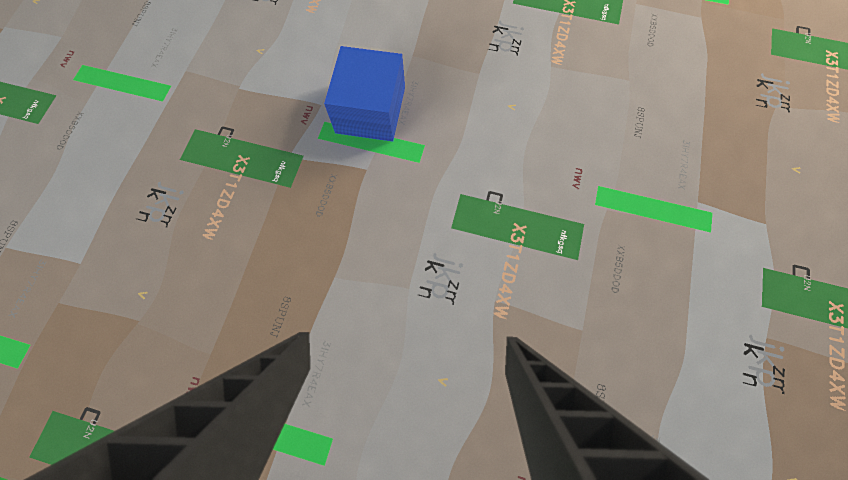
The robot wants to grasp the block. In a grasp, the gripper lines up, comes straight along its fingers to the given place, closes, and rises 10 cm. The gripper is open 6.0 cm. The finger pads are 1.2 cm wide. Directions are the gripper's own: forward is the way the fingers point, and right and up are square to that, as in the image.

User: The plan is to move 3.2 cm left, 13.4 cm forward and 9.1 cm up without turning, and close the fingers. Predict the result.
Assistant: It's held firmly, and lifts cleanly.

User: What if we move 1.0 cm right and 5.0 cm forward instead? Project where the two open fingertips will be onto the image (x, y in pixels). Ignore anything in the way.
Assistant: (366, 298) and (510, 301)

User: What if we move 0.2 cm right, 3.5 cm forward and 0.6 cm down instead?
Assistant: (340, 326) and (496, 330)

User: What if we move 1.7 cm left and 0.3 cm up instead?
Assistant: (254, 338) and (449, 343)

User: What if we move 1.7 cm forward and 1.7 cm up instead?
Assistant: (321, 280) and (500, 284)

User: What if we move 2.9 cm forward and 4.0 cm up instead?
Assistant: (328, 209) and (498, 211)

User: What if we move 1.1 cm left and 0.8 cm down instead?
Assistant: (276, 372) and (469, 377)

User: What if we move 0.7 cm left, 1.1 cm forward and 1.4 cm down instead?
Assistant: (299, 374) and (478, 378)

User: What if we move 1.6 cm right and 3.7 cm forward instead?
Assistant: (377, 309) and (533, 312)
